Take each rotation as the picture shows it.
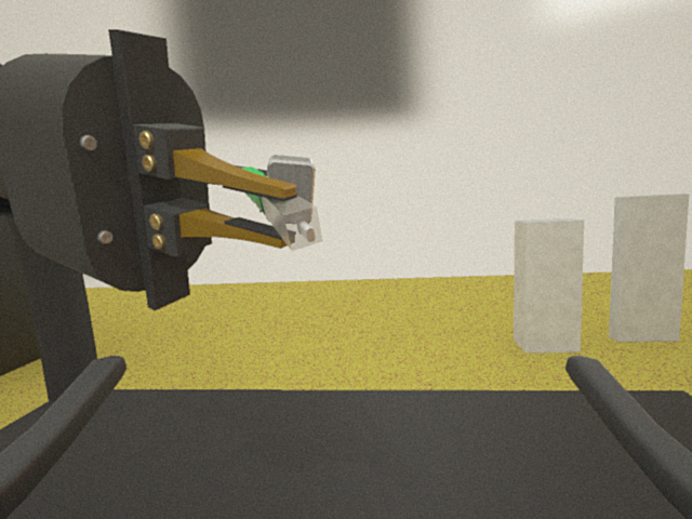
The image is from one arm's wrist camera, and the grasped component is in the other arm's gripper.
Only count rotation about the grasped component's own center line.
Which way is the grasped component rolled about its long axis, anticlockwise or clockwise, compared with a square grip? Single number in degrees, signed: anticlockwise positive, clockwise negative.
13
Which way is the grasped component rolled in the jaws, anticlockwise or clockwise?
Anticlockwise
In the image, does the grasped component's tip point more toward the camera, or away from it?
Toward
